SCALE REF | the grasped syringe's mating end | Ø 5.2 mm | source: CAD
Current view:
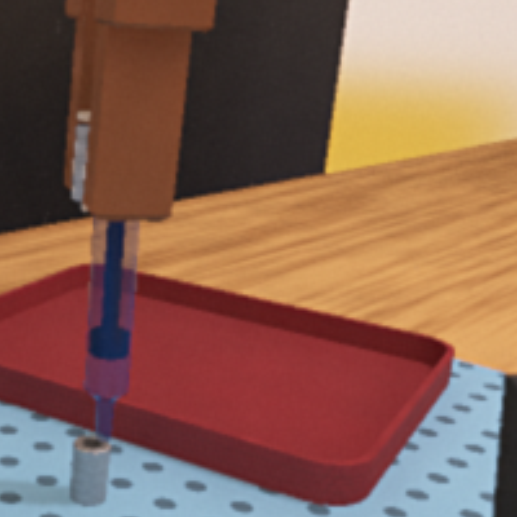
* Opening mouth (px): (91, 443)
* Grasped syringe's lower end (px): (103, 438)
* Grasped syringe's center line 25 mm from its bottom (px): (108, 354)
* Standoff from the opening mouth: 1.6 mm
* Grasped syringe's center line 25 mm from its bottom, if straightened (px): (110, 354)
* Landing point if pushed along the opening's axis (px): (102, 443)
